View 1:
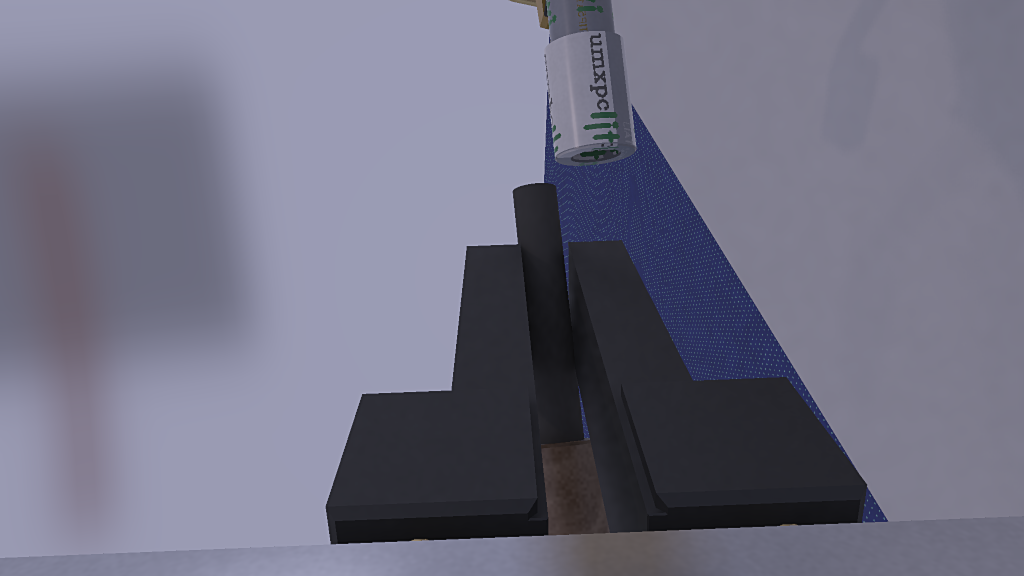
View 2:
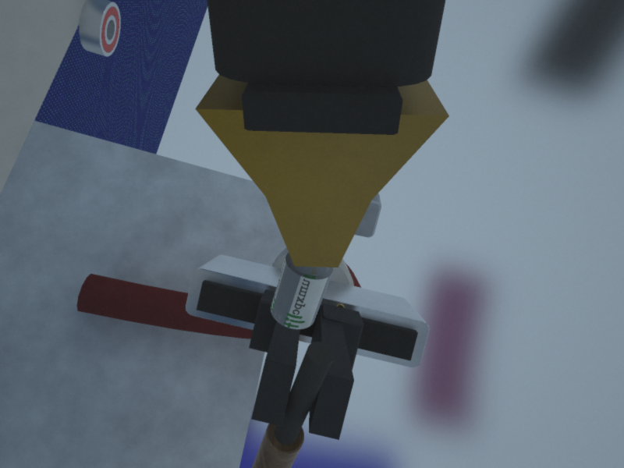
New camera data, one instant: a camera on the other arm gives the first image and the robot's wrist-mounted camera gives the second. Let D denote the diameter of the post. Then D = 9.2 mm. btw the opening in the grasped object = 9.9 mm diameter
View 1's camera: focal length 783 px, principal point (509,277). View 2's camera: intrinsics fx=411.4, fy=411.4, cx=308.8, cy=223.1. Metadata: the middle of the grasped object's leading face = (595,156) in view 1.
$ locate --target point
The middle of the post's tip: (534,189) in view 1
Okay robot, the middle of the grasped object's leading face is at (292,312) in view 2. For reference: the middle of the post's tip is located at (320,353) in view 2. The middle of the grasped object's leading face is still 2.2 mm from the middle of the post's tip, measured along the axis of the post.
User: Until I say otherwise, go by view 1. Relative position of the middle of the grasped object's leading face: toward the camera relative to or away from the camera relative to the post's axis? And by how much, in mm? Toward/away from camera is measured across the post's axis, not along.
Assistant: Toward, 10 mm

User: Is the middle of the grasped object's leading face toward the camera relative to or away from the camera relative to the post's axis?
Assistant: Toward

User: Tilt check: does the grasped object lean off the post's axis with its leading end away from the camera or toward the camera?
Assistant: Away

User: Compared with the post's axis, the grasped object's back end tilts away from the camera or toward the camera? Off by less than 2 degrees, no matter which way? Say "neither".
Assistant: Toward

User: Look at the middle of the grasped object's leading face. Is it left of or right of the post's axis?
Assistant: Right

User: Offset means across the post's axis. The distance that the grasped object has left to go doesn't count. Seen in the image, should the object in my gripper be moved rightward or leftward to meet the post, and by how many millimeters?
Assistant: Leftward, 13 mm

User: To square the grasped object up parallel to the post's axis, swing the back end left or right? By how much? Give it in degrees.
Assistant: Left, 0.5 degrees
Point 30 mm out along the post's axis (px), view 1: (519,55)
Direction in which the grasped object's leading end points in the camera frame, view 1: [0.10, 0.99, -0.09]
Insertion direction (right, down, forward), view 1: [0.10, 0.98, -0.17]
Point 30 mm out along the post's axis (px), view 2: (348,288)
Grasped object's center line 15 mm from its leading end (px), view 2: (303,279)
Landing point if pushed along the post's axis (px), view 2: (291,317)
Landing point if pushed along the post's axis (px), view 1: (597,166)
